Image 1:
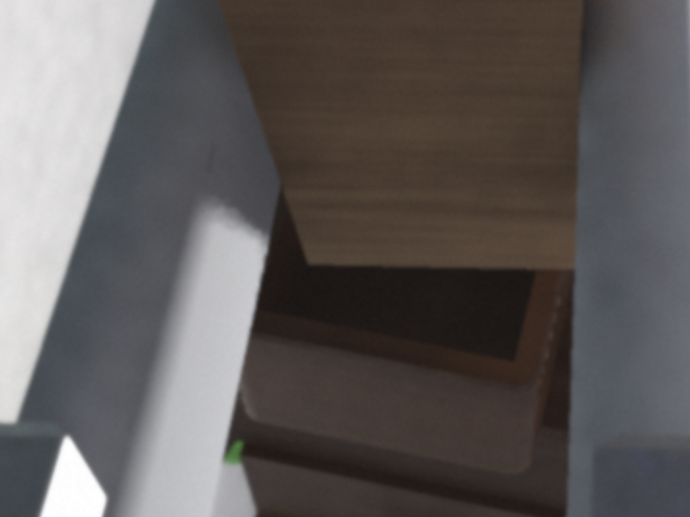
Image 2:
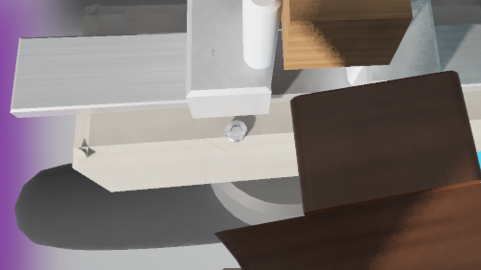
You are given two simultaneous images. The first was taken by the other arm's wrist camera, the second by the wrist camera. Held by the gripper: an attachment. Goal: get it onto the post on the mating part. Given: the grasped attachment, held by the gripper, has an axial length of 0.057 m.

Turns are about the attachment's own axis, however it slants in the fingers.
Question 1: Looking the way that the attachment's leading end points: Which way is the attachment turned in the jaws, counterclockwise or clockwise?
Clockwise
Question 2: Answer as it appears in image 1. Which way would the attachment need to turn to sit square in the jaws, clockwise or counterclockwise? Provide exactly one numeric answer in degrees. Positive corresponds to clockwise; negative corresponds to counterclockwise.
2
